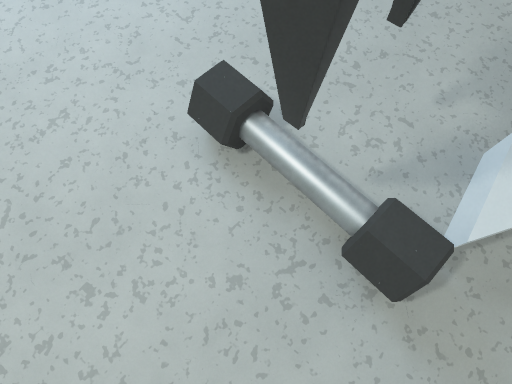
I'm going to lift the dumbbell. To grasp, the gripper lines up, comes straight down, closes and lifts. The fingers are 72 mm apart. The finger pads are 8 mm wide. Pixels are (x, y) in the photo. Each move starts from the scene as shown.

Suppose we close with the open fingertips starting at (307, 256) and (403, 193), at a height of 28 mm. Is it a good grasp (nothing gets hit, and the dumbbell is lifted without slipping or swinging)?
No

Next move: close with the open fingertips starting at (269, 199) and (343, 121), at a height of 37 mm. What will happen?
The fingers miss it, and close on air.

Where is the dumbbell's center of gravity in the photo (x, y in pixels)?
(304, 169)

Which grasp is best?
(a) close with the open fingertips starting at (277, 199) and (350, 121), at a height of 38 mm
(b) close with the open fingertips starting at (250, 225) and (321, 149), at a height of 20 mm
(b)

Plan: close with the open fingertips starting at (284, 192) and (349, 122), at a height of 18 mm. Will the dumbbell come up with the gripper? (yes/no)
yes
